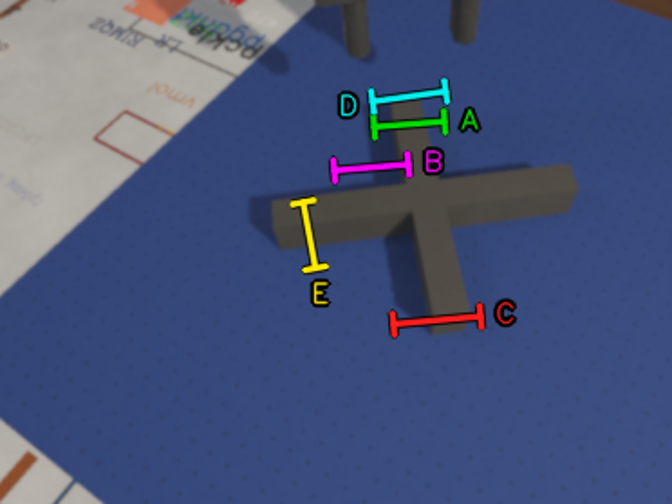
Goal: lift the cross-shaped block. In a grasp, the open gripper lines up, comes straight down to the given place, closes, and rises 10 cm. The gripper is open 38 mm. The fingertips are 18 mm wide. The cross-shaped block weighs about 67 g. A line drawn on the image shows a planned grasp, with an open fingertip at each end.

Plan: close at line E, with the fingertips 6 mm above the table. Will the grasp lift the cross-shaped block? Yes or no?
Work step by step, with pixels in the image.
Open fingertips: [303, 202] and [315, 268]
Way in: clear.
The fingers overlap it by 14 mm from their tips.
Width at the pads: 14 mm
Once gripped, the pads press on it head-on.
Weight: about 67 g
Center of mass: [425, 207], 57 mm horizontally from the middle of where it's gripped
The pads can hold that.
Answer: Yes
